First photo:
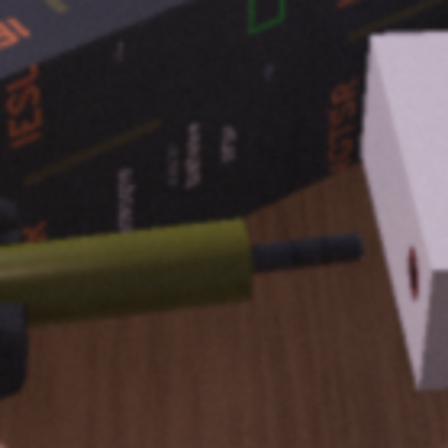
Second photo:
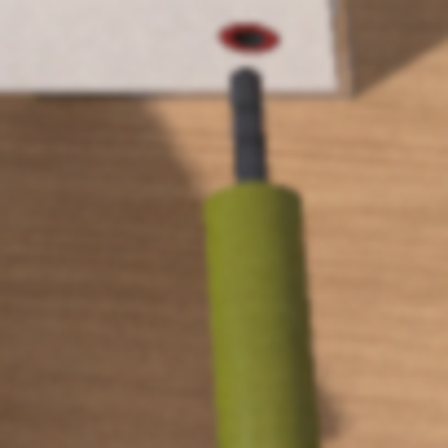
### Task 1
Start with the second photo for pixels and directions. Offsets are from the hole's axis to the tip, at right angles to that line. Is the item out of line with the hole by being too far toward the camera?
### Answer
Yes

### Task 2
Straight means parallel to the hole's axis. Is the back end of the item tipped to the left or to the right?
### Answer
right

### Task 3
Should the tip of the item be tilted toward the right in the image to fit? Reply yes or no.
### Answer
yes

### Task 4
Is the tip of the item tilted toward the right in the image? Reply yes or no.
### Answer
no
